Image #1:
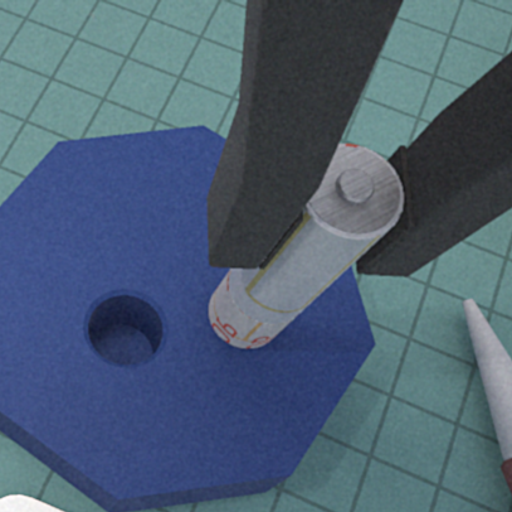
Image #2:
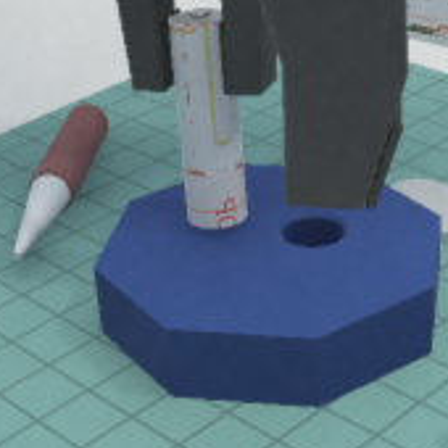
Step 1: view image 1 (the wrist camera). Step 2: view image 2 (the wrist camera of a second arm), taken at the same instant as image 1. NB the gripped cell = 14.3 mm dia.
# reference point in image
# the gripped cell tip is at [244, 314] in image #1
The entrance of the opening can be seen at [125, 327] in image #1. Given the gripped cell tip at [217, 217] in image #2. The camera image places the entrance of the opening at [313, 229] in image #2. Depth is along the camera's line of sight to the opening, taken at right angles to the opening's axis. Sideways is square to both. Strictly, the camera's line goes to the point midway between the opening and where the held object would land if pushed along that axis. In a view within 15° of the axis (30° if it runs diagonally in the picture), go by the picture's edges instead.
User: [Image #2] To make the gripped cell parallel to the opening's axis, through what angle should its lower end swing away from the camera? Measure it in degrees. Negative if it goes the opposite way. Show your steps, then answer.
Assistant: If it were straight, the gripped cell would be seen about 61° from end-on
It's seen about 66° from end-on
Its rear end leans 66 - 61 = 5° farther from the camera, so its lower end points closer to the camera
Answer: 5

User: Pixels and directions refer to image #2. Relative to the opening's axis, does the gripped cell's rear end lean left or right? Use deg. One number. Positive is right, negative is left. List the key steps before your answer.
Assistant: Lower end at [217, 217]
50 mm back along its center line: [200, 15]
If it were straight, that would be at [204, 20]
The difference has a component of 4.6 px left
At about 4.49 px/mm, that's 4.6 / 4.49 = 1.0 mm
Its rear end leans asin(1.0 / 50) = 1° that way, so its lower end points right
Answer: -1

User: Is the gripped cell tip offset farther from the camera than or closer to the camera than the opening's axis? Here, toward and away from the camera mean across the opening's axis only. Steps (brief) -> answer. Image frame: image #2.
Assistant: Image #2: lower end at [217, 217], opening at [313, 229]
Image #1: lower end at [244, 314], opening at [125, 327]
Let g be the gap along the axis, d the offset away from image #2's camera, and s the offset to the right in image #2
s ≈ -22.6 mm
In image #2 it looks 3.5 mm out along the axis: 0.87 g + 0.49 d + 0.02 s = 3.5
In image #1 it looks 8.0 mm out along the axis: 0.39 g - 0.77 d - 0.51 s = 8.0
Solving: g = 1.5 mm, d = 5.4 mm
Answer: Farther

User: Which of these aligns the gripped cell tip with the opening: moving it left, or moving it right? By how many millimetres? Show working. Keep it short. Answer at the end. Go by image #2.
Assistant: Lower end at [217, 217], opening at [313, 229]
Gap along the axis ≈ 1.5 mm
Pushed straight in, it lands at [218, 222]
Its miss has a component of 94.8 px left
Scale that way ≈ 4.19 px/mm
Offset = 94.8 / 4.19 = 22.6 mm
Answer: Right, 22.6 mm
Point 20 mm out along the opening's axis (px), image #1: [136, 283]
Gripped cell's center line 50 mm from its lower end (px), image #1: [352, 189]
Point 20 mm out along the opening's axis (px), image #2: [311, 153]
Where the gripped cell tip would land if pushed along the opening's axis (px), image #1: [242, 317]

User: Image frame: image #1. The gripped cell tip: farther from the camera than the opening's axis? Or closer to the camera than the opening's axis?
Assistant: Farther

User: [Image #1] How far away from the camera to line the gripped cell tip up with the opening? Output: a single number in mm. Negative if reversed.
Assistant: -11.7

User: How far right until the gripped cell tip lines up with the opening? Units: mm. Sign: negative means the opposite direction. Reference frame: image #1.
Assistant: -20.1

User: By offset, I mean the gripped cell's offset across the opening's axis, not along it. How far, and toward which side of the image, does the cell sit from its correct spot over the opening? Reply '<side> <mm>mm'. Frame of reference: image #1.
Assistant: right 20.1mm
